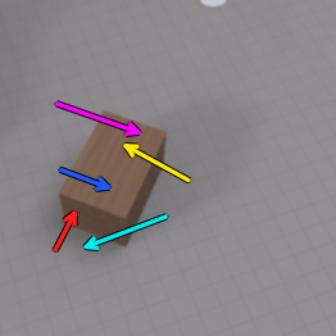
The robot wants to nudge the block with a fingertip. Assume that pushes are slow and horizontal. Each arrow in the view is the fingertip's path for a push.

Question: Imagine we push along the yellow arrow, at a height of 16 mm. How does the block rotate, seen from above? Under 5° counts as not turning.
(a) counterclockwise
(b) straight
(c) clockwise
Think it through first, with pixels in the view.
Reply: The push goes from (188, 180) to (126, 145).
In the view, it goes mostly left.
The center of mass is at (115, 178).
The push's line passes above the center of mass.
Pushing left, above the center of mass, turns it counterclockwise.
Answer: a
